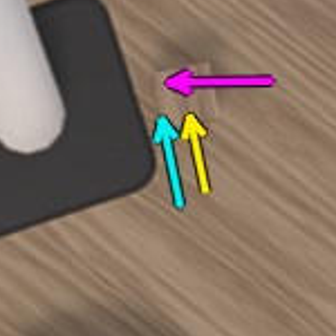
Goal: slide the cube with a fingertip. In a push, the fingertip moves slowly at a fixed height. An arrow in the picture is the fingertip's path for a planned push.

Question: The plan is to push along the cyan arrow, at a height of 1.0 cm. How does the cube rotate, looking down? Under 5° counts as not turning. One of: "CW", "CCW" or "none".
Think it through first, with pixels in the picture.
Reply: The push goes from (179, 204) to (162, 120).
In the picture, it goes mostly up.
The center of mass is at (184, 98).
The push's line passes left of the center of mass.
Pushing up, left of the center of mass, turns it clockwise.
Answer: CW
